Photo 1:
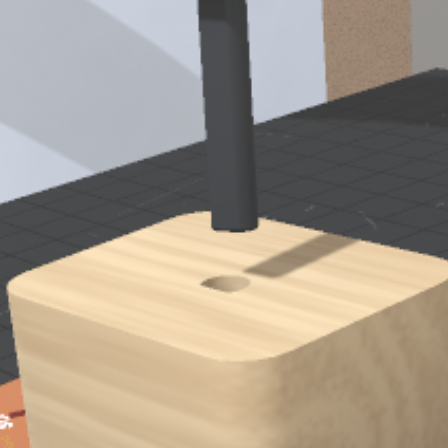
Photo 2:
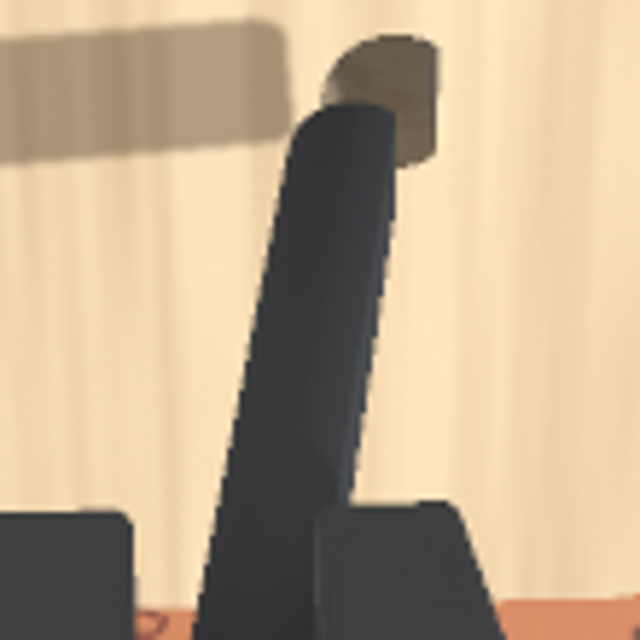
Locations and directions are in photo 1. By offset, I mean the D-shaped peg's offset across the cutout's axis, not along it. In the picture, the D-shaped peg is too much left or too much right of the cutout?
Too much right
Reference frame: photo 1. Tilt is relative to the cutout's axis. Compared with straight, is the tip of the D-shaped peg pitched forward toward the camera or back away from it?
The tip is pitched forward toward the camera.
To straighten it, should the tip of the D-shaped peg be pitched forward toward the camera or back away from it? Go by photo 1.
The tip should be pitched back away from the camera.
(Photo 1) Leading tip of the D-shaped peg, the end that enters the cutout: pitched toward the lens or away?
Toward the lens
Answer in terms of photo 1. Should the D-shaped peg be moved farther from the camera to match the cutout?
No
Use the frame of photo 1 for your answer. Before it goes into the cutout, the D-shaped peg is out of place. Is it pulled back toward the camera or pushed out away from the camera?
Pushed out
